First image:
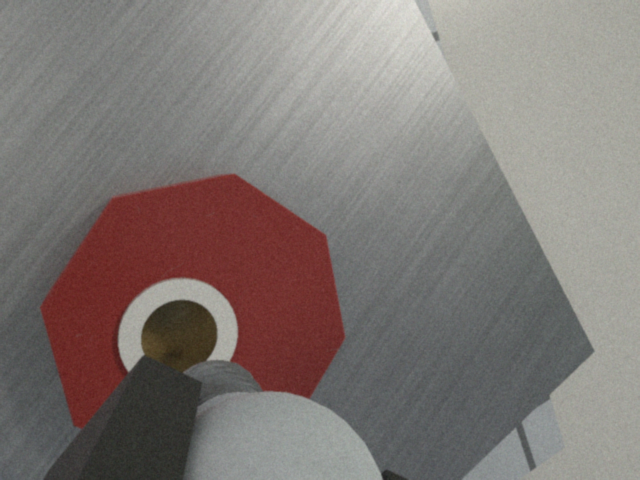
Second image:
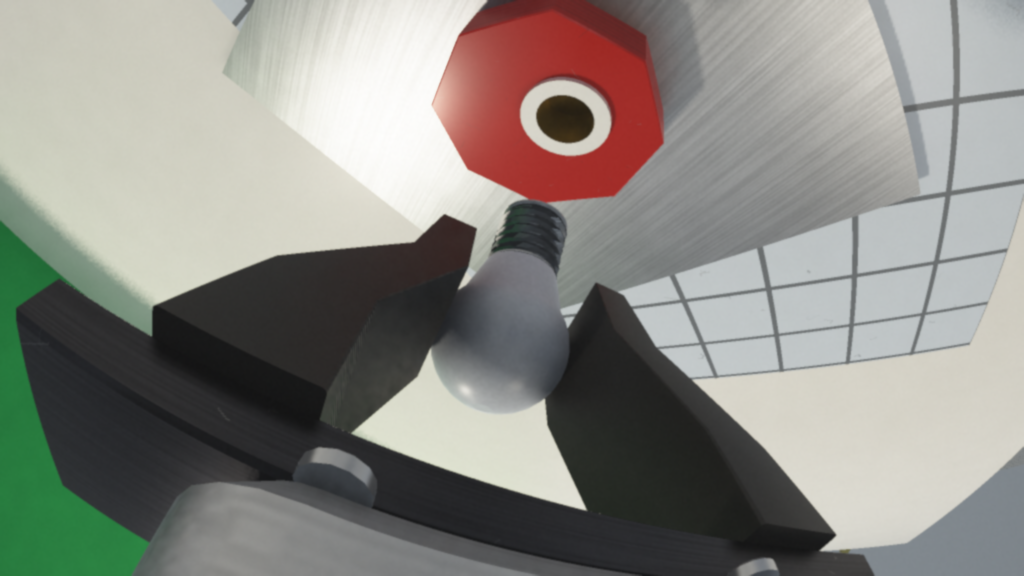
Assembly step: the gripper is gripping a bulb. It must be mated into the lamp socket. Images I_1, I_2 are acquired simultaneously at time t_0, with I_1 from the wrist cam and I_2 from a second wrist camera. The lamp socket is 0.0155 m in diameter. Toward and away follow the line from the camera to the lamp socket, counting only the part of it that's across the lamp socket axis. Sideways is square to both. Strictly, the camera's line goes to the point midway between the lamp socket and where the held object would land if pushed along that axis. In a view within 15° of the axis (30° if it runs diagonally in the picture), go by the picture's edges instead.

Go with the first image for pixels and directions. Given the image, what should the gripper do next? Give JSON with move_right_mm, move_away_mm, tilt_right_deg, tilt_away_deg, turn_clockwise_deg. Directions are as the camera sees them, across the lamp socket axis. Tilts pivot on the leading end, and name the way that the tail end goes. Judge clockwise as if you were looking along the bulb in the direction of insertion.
{"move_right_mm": -0.2, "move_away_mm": 0.0, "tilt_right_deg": 0, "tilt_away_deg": 0, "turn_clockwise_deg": 0}
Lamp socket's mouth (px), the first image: [180, 336]
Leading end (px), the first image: [212, 404]
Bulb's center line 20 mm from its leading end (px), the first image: [243, 473]
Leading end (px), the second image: [535, 221]
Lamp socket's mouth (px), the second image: [565, 119]
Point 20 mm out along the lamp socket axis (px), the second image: [551, 167]
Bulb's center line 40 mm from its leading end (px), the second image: [483, 403]
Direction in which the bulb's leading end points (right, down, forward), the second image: [0.24, -0.80, 0.55]
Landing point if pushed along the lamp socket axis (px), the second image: [564, 120]
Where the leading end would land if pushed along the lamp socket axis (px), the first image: [181, 336]
